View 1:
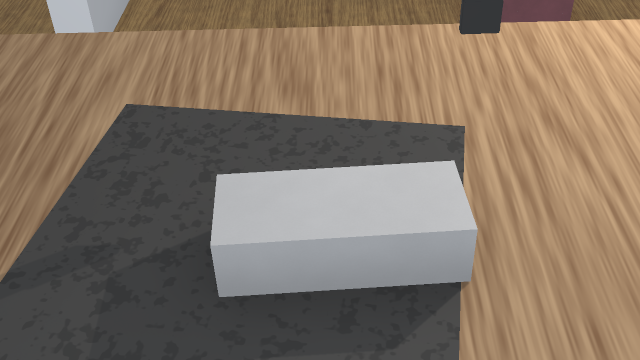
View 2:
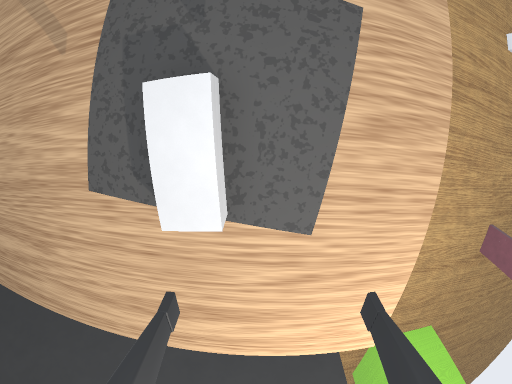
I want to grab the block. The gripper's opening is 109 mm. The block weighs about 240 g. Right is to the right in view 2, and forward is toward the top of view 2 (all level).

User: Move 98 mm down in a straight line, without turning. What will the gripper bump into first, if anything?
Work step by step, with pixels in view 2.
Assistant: Path of the gripper's tip: (272, 308) to (268, 227)
Height above the table: 122 mm to 24 mm
After 86 mm, a finger hits the block at (204, 224).
Answer: The block
